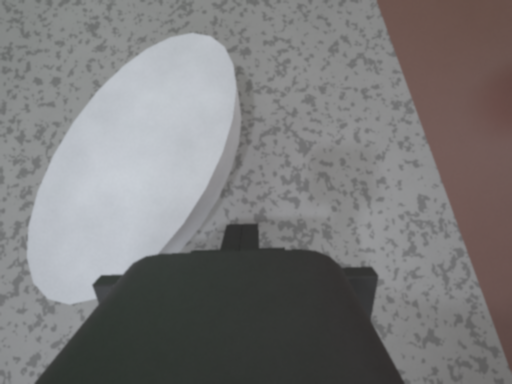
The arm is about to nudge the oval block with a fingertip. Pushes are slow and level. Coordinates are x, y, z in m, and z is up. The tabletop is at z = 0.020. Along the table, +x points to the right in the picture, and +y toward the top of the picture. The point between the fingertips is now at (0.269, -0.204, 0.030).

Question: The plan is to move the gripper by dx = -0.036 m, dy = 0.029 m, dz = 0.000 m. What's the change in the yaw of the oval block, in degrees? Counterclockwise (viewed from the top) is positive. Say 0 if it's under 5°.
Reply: 0

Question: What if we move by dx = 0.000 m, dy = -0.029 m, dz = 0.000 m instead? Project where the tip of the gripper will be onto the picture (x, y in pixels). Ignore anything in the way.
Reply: (242, 290)

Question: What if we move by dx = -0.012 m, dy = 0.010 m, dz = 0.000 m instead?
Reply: (222, 218)
